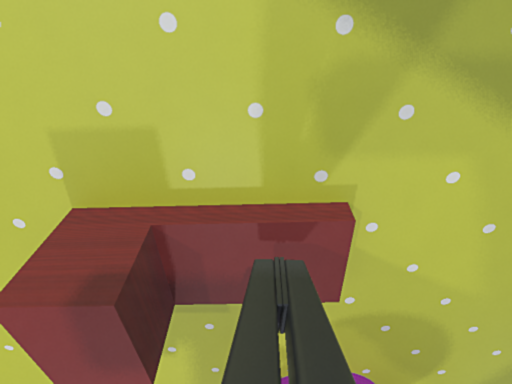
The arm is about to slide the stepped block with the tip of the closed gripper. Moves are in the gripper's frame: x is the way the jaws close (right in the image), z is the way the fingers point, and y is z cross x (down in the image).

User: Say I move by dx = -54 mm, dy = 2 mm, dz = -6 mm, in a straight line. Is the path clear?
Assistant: No
